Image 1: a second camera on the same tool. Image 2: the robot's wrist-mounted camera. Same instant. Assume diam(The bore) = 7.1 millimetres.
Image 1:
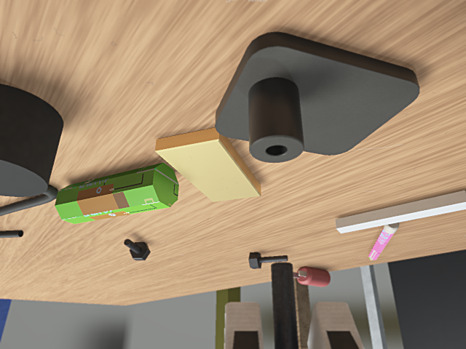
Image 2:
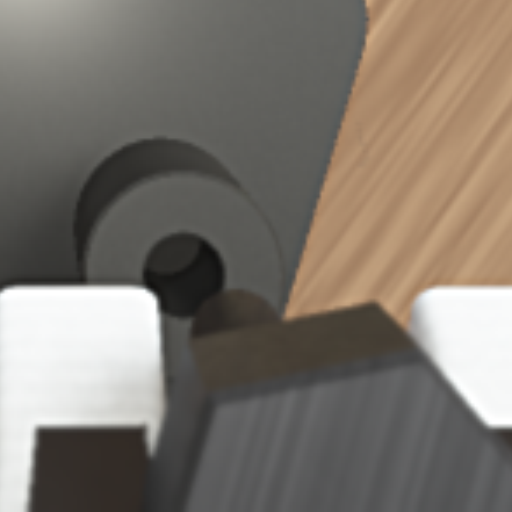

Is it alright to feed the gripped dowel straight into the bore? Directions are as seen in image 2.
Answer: Not yet. Move the gripped dowel 3.3 mm down in the image. Then guide it straight in.
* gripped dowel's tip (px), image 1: [281, 263]
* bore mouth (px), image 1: [276, 150]
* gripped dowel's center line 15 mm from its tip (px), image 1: [284, 320]
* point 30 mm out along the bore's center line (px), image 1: [282, 241]
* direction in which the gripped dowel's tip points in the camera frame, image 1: [0.00, -0.90, 0.43]
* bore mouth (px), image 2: [183, 276]
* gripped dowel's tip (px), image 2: [236, 337]
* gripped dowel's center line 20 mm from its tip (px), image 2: [282, 427]
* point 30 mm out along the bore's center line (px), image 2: [226, 367]
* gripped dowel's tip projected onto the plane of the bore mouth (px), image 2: [183, 237]
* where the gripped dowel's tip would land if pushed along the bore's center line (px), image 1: [275, 155]
